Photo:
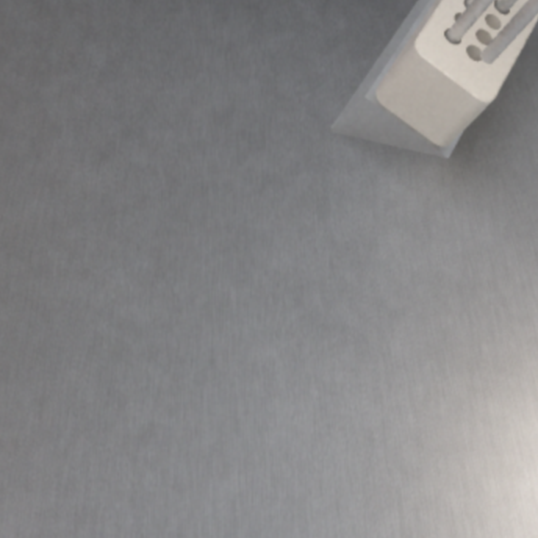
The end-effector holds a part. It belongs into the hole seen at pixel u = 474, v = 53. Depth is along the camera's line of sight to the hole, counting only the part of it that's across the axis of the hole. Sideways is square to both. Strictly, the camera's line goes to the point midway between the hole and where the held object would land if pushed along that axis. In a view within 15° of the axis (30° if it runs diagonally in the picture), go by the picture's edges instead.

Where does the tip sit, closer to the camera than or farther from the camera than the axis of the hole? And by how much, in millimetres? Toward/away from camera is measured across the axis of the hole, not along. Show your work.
Tip at [487, 57], hole at [474, 53]
Gap along the axis ≈ 8.2 mm
Pushed straight in, it lands at [476, 68]
Its miss has a component of 10.1 px closer to the camera
Scale that way ≈ 1.66 px/mm
Offset = 10.1 / 1.66 = 6.1 mm
Answer: closer, 6.1 mm
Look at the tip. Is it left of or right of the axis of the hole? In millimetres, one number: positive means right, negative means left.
+5.0
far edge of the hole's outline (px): [479, 48]
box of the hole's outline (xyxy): [466, 44, 483, 61]
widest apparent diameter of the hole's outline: 20 px
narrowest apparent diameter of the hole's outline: 13 px
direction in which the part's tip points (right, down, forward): [-0.48, 0.44, 0.76]
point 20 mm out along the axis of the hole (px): [499, 25]
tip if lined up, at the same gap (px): [484, 41]
